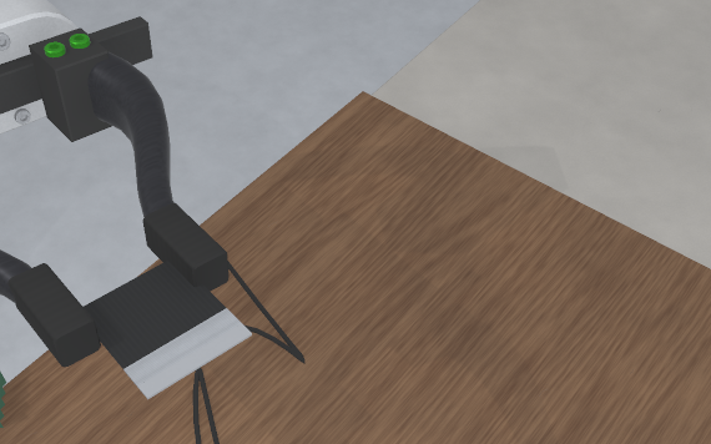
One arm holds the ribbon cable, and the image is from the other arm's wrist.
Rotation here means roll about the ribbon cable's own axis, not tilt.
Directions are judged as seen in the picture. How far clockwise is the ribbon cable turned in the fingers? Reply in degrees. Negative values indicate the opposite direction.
-3
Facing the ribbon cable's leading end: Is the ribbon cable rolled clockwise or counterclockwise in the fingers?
counterclockwise
